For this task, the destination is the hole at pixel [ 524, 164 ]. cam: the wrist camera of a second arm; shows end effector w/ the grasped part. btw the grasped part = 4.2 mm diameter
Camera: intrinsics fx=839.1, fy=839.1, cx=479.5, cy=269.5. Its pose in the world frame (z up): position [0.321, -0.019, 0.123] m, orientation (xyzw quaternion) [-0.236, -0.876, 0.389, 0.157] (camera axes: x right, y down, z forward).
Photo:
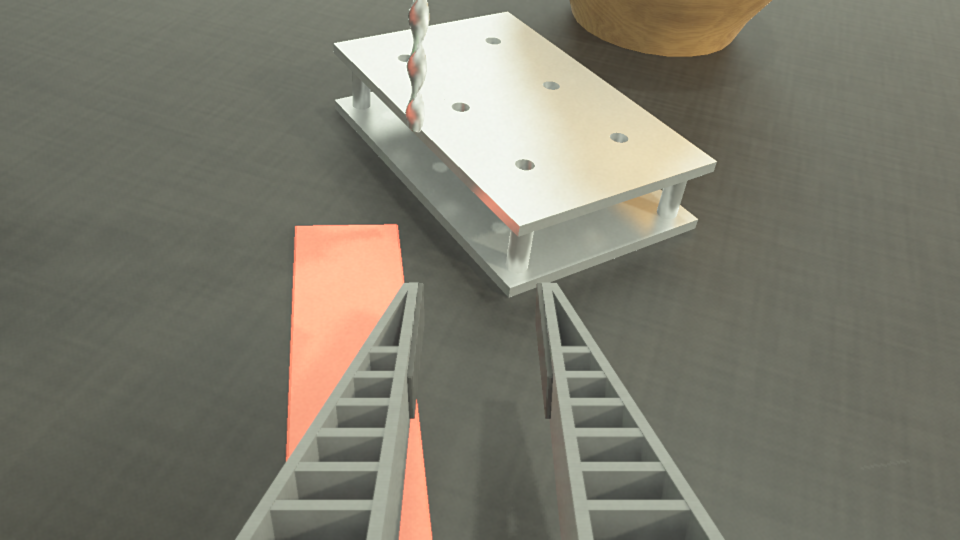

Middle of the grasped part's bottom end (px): [414, 127]
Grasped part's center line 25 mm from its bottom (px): [418, 14]
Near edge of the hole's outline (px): [524, 170]
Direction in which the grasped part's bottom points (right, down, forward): [-0.08, 0.77, 0.63]
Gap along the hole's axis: 8.7 mm
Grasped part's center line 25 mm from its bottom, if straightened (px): [419, 16]
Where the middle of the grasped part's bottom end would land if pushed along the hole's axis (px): [412, 161]
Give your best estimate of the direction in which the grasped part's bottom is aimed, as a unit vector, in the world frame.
[0.00, 0.02, -1.00]
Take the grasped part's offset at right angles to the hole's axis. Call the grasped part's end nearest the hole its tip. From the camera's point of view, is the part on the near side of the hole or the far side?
The near side.
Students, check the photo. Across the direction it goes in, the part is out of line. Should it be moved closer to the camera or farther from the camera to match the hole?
Farther
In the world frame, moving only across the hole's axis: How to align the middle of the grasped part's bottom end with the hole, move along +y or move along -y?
+y
